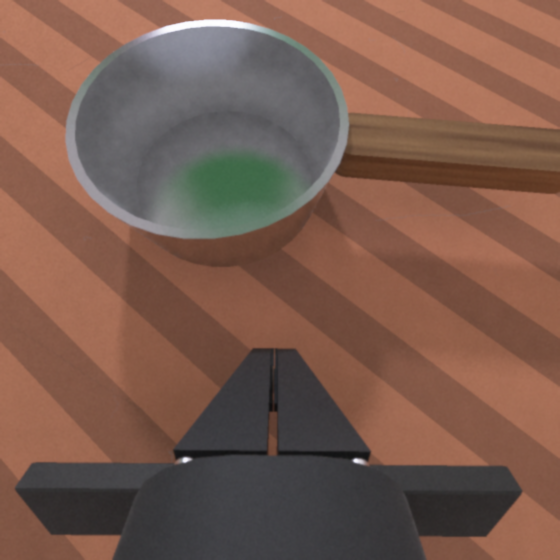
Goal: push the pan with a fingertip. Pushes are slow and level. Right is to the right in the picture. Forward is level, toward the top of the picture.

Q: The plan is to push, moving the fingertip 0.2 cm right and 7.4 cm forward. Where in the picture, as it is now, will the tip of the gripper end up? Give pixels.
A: (280, 187)

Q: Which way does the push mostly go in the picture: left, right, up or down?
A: up

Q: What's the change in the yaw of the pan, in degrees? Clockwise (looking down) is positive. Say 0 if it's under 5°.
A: -10
